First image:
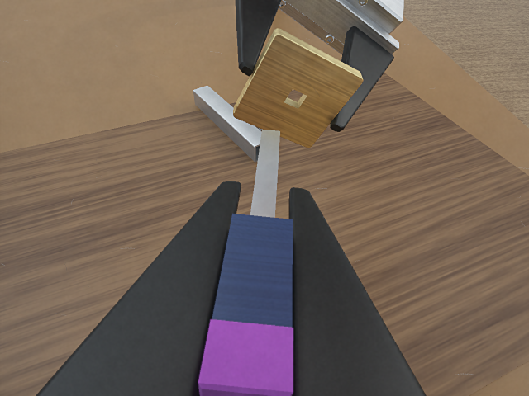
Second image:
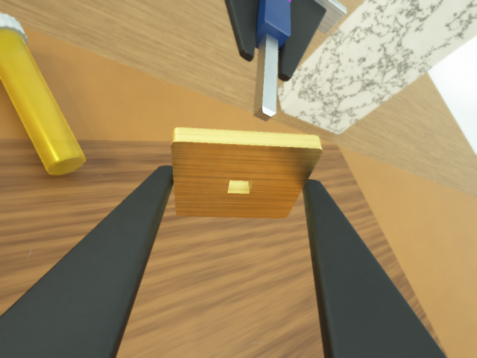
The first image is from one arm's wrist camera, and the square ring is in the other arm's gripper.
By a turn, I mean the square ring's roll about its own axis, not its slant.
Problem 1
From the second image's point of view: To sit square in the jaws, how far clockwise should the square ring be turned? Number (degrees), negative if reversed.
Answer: -4
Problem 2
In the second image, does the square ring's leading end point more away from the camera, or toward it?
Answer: Away
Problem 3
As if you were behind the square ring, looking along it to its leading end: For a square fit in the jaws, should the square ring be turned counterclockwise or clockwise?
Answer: Counterclockwise
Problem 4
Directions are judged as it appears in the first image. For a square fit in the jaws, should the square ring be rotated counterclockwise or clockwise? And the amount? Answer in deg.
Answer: Clockwise, 4 degrees
